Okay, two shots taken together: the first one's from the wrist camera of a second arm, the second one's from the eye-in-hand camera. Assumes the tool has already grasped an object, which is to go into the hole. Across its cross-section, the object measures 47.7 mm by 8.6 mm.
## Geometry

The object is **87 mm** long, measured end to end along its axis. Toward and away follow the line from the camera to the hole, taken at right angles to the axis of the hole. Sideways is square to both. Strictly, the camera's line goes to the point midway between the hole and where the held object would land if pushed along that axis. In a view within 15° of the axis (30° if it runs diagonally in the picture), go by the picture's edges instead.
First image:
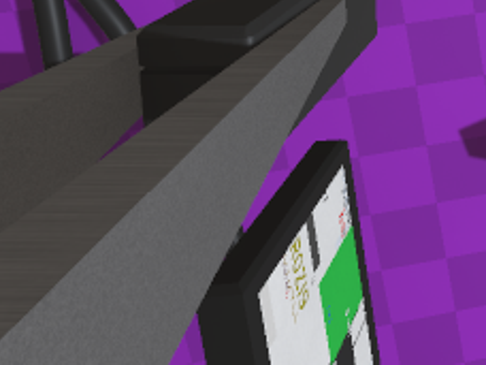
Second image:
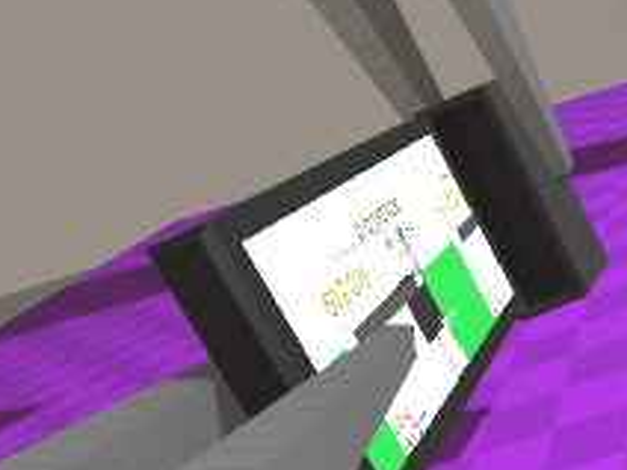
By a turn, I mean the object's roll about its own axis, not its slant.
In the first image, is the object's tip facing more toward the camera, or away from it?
toward
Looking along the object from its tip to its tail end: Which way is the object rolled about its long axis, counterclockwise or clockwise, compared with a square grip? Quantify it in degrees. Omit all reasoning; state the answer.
clockwise, 23°
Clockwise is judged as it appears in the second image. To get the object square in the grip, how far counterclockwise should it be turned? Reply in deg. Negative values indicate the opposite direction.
-23
